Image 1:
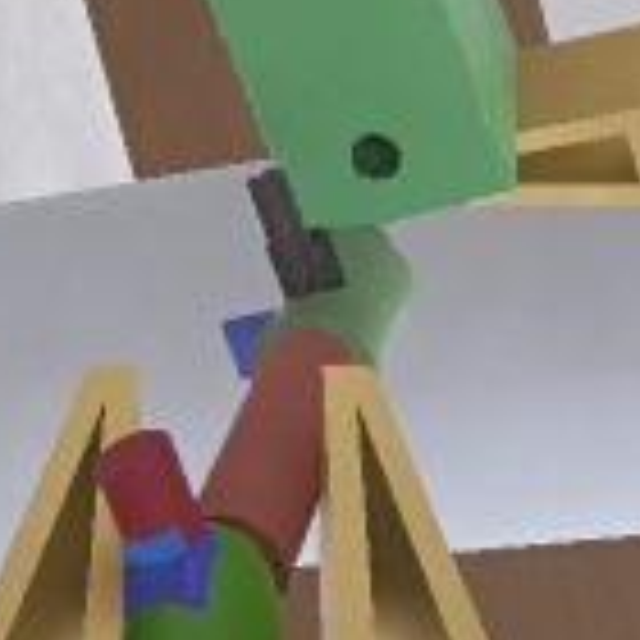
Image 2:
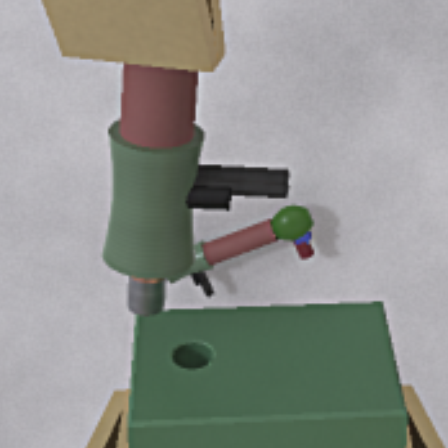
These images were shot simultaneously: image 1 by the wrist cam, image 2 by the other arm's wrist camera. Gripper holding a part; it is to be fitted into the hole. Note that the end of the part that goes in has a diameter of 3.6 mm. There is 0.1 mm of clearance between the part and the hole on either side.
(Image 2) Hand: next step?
Swing the part's tail end 6.0 degrees to the left and 5.9 degrees nearer to the camera, pivoting on its tip. Shift the part 4.2 mm to the right and 2.0 mm nearer to the camera. Then guide it straight in.
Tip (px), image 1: (367, 245)
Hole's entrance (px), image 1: (374, 157)
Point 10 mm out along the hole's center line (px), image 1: (365, 229)
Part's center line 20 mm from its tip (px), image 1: (304, 393)
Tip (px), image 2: (145, 306)
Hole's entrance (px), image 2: (192, 354)
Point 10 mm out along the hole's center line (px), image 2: (189, 267)
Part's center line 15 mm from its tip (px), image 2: (155, 160)
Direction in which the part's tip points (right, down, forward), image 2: [-0.09, 0.94, 0.33]
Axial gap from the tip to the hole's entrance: 4.5 mm
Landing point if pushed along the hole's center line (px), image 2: (148, 344)
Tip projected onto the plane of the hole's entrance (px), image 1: (372, 213)
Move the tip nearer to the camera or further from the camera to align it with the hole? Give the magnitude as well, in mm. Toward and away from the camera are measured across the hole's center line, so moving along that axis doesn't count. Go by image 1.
Nearer, 4.6 mm
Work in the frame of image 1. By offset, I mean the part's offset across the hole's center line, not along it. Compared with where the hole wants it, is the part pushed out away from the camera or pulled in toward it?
Pushed out
